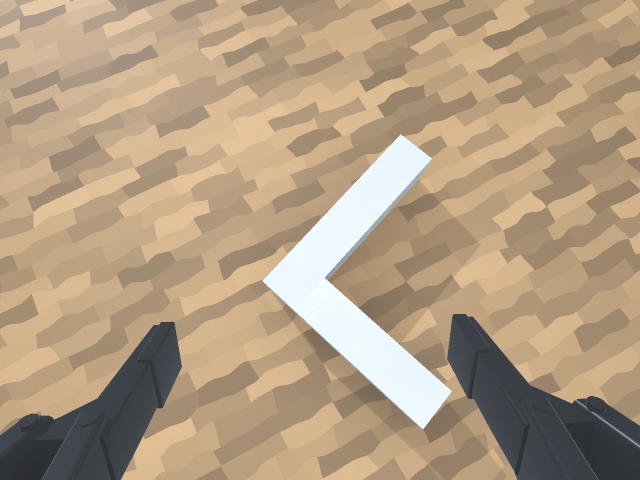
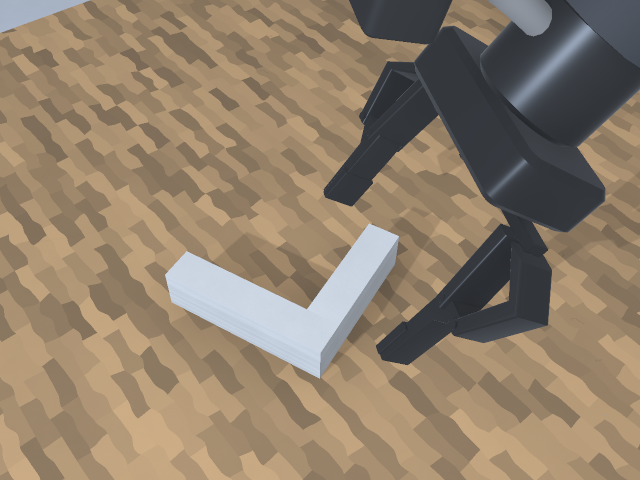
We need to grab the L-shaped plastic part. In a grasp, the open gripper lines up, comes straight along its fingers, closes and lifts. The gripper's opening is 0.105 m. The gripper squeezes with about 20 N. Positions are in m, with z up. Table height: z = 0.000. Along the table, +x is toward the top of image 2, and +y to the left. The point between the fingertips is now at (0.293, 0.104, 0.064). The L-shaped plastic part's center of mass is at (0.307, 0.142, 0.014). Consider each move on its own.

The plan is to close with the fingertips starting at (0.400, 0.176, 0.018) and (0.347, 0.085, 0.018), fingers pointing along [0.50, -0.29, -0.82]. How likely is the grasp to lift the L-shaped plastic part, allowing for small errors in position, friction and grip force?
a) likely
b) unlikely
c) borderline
b

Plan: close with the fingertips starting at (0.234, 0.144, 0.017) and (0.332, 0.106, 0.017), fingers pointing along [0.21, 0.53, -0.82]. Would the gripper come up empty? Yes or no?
Yes

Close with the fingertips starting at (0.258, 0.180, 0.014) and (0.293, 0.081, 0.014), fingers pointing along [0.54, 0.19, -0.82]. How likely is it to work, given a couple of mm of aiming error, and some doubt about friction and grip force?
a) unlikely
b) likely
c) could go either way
a
